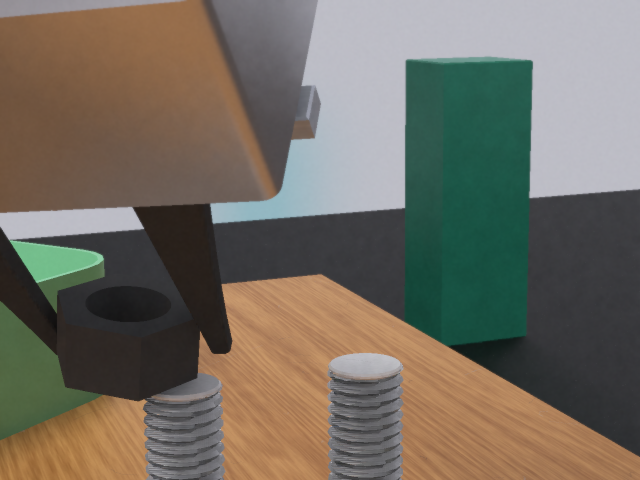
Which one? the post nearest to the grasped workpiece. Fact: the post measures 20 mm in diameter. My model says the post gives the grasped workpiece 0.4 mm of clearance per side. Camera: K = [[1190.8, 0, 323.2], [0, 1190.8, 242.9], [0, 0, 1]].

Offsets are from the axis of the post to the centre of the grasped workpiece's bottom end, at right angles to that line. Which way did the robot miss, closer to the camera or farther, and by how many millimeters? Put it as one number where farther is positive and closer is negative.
+5.4 mm
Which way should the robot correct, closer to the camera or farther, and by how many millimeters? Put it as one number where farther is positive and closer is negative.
-5.4 mm
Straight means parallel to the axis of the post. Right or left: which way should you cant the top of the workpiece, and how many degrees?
Left, 4 degrees
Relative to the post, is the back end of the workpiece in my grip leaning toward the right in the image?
Yes
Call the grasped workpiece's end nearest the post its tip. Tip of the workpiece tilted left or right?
Left
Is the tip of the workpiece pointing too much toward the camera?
No
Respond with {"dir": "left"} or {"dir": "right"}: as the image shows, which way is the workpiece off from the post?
{"dir": "left"}
